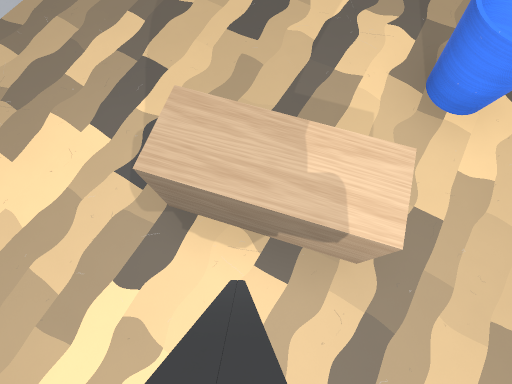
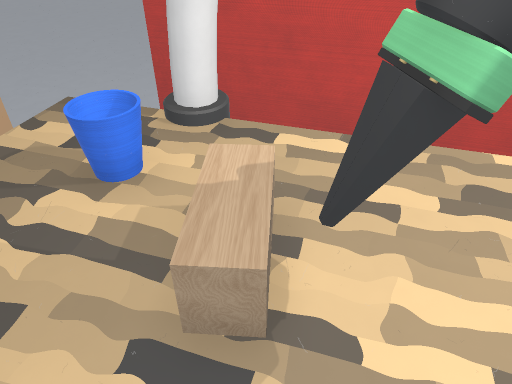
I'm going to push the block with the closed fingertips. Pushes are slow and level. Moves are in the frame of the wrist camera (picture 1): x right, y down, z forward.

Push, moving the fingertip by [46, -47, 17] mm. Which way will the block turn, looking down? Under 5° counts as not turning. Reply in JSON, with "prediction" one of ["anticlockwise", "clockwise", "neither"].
{"prediction": "anticlockwise"}

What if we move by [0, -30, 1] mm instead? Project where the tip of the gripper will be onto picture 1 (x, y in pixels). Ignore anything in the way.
[237, 232]

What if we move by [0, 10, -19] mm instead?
[235, 322]

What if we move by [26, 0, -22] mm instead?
[290, 303]

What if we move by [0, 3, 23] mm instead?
[240, 280]

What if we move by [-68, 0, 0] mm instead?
[112, 288]

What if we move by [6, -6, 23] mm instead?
[249, 265]
